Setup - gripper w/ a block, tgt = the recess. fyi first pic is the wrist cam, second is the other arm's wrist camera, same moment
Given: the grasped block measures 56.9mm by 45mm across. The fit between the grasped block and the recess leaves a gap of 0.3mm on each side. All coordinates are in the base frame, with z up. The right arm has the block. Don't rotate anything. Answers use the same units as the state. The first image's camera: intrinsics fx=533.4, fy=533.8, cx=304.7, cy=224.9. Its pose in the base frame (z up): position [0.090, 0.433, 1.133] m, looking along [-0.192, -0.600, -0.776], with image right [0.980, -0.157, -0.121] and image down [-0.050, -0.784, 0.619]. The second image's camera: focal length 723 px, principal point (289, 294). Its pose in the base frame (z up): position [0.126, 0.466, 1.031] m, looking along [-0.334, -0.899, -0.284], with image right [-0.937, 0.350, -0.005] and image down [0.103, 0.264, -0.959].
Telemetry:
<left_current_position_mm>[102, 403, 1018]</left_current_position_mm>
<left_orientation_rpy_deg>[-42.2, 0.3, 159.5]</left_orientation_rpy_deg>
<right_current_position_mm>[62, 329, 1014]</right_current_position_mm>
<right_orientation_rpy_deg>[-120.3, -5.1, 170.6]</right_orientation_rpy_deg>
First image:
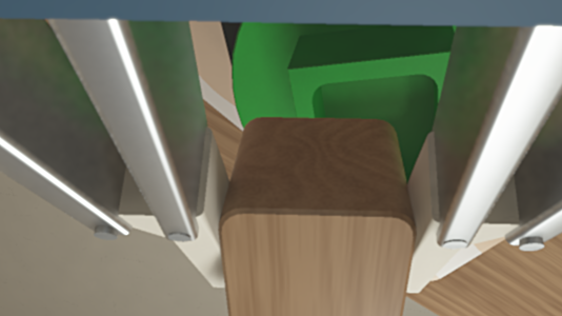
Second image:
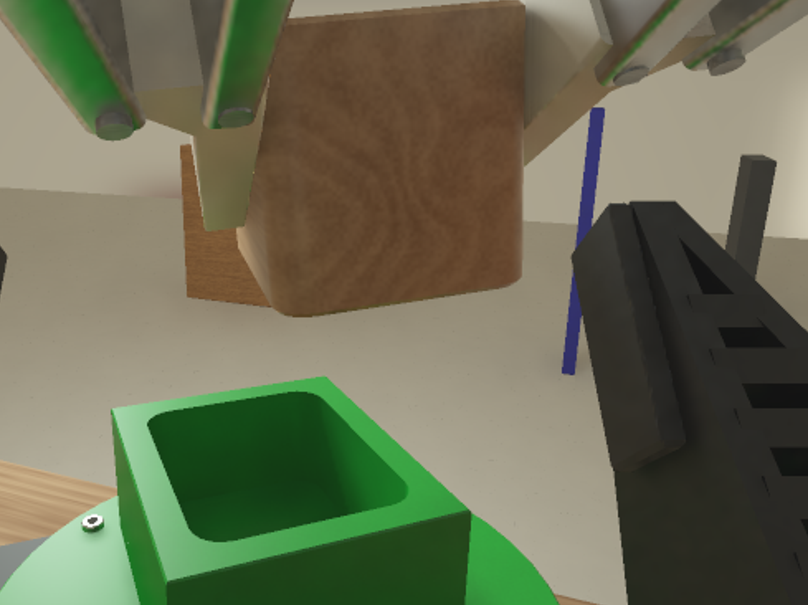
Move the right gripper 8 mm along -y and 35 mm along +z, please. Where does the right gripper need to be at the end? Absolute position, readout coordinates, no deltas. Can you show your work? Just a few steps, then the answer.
Now at [62, 329, 1014]
Move by [0, -8, 35]
x: 62 + 0 = 62
y: 329 - 8 = 321
z: 1014 + 35 = 1049
=> [62, 321, 1049]
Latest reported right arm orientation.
[-120.3, -5.1, 170.6]
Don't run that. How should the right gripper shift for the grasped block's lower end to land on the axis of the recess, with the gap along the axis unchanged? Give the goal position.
[80, 319, 1014]
